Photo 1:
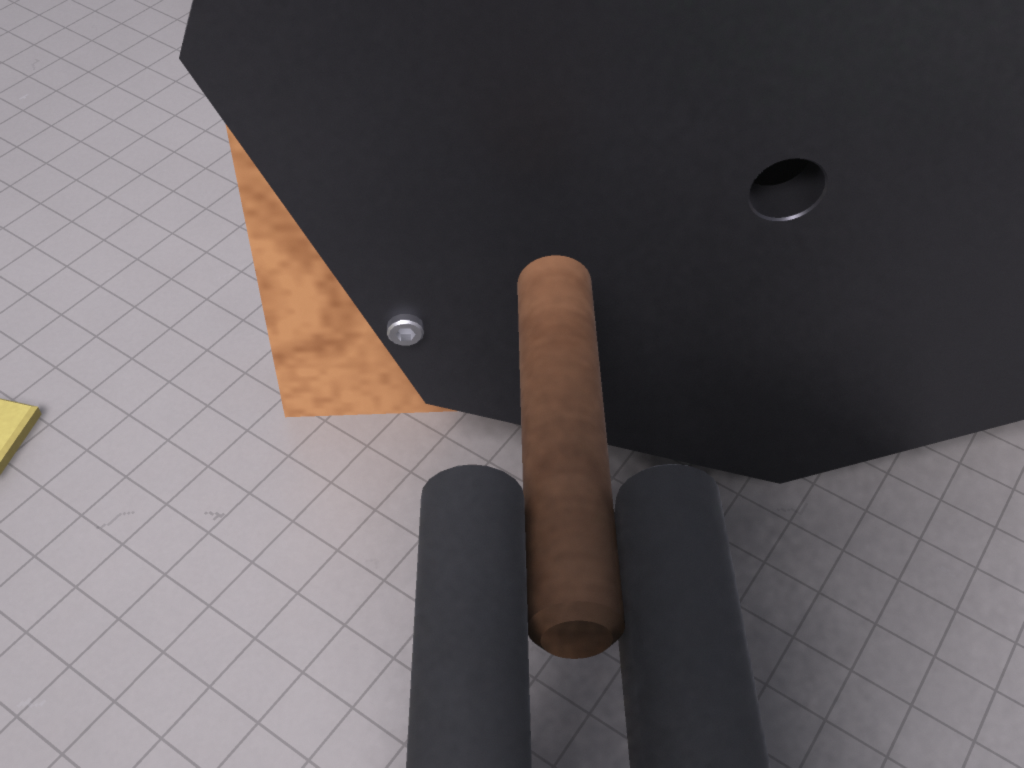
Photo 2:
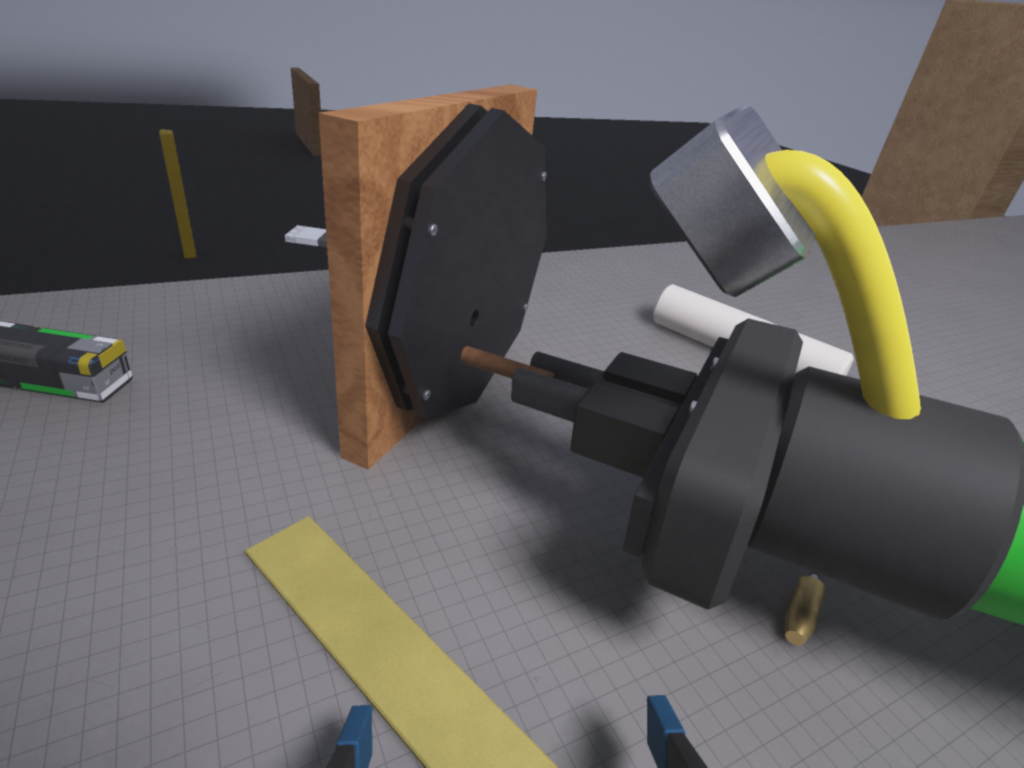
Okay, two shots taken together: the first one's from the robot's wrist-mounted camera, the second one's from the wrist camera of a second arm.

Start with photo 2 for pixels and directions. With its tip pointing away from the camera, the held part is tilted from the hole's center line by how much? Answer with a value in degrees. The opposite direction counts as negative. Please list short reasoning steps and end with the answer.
If it were straight, the held part would be seen about 67° from end-on
It's seen about 63° from end-on
Its tail end leans 67 - 63 = 4° nearer to the camera, so its tip points further from the camera
=> 4
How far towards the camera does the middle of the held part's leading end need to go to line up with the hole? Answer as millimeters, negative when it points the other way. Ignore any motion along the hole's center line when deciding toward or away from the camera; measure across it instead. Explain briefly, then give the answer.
Photo 2: tip at [463, 353], hole at [474, 318]
Photo 1: tip at [554, 277], hole at [787, 190]
Let g be the gap along the axis, d the offset away from photo 2's camera, and s the offset downward in photo 2
s ≈ 16.5 mm
In photo 2 it looks -0.1 mm out along the axis: 0.92 g + 0.39 d - 0.01 s = -0.1
In photo 1 it looks -24.5 mm across the axis (right is positive): 0.52 d - 0.85 s = -24.5
Solving: g = 8.6 mm, d = -20.1 mm
=> -20.1
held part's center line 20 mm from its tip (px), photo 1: [563, 423]
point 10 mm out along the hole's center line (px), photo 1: [810, 254]
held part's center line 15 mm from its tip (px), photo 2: [493, 363]
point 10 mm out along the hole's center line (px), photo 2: [493, 324]
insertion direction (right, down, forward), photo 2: [-0.90, -0.32, 0.30]
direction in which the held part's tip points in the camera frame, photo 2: [-0.88, -0.29, 0.38]
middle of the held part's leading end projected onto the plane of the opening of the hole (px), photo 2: [446, 348]
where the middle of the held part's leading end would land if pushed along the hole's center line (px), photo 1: [546, 222]
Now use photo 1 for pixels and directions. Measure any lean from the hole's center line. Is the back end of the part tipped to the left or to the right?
left
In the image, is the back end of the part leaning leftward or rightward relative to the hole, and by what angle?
Leftward, 2°
